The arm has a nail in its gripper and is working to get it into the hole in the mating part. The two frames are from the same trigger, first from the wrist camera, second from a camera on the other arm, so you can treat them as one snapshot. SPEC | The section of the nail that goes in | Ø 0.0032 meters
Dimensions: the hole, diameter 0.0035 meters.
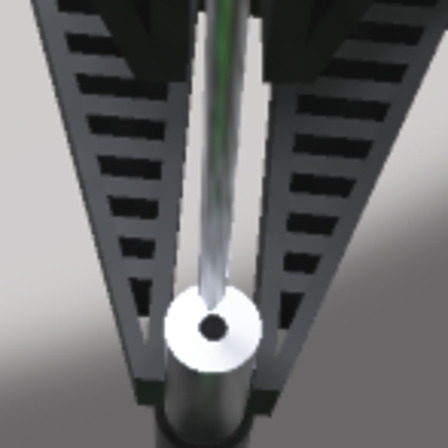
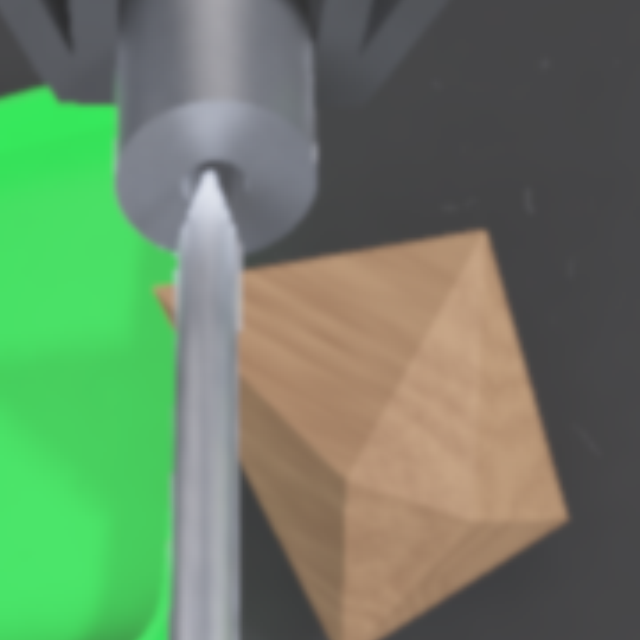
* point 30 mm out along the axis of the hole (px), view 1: (229, 170)
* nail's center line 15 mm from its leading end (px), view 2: (205, 413)
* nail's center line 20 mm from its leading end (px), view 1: (216, 213)
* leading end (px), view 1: (211, 311)
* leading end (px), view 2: (209, 175)
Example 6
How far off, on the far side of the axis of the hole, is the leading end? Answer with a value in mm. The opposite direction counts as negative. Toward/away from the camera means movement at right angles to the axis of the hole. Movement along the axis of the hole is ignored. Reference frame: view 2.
-1.6
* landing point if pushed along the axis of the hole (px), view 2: (209, 163)
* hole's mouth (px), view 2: (214, 185)
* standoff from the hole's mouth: 0.9 mm
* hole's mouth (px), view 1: (213, 327)
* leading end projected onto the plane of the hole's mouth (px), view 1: (210, 314)
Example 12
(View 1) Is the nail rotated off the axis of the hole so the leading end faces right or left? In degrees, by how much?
1 degree right
